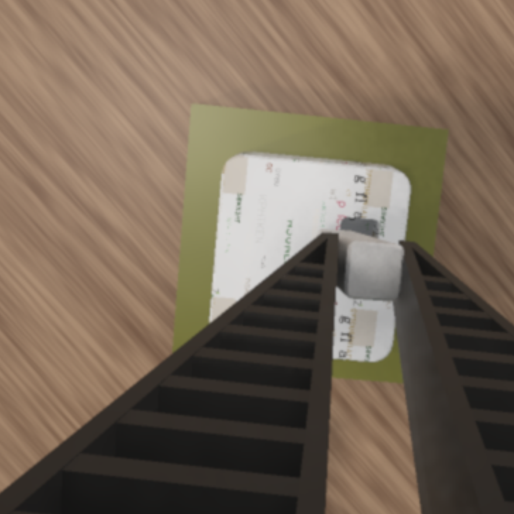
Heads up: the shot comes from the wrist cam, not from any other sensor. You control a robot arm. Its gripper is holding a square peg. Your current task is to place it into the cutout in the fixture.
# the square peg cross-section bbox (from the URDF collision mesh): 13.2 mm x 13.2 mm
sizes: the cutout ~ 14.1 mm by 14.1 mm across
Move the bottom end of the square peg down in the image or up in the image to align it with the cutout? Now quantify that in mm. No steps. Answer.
0.7 mm up
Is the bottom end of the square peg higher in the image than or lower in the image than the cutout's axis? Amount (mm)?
0.7 mm lower
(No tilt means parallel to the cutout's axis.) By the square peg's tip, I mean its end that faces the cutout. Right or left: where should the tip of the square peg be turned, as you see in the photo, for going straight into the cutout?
right
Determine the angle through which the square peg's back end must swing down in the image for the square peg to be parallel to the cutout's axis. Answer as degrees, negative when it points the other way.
+7
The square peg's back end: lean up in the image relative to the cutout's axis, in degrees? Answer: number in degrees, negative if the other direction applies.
+7
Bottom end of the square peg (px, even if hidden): (335, 249)
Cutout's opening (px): (359, 237)
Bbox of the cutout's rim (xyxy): [337, 216, 381, 259]
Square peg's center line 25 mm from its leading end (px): (347, 256)
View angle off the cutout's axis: 12°
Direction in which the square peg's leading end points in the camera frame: [-0.13, 0.02, 0.99]
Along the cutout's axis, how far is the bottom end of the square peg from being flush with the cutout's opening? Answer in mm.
Can't tell exactly from nearly end-on: roughly 8 to 32 mm. A side view would help.
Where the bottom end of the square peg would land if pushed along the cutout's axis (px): (332, 240)
